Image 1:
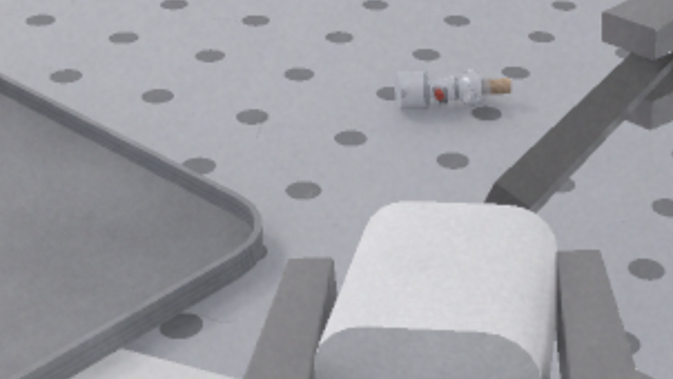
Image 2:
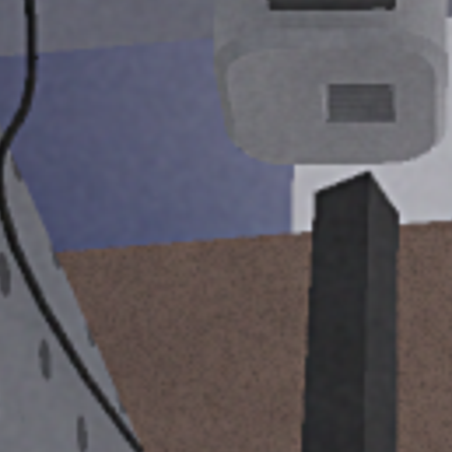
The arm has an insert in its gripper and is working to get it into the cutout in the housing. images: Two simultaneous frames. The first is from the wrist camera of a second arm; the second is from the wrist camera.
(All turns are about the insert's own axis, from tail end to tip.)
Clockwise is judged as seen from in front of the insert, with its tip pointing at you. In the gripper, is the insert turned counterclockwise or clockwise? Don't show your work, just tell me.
clockwise
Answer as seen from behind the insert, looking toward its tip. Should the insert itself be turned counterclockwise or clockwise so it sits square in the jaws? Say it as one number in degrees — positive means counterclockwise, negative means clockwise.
-26
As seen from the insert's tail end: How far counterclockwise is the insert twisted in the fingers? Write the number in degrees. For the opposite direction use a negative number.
26
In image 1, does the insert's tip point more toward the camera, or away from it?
toward
